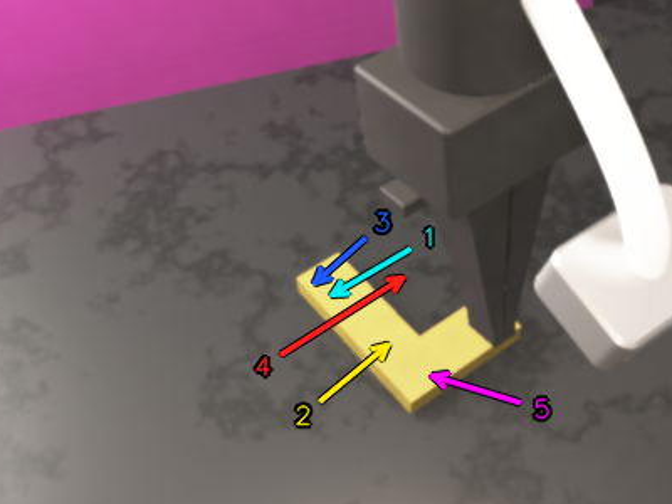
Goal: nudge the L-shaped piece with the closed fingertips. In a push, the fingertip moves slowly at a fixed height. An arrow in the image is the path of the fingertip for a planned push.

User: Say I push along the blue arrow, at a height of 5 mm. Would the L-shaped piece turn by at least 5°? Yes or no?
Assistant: Yes
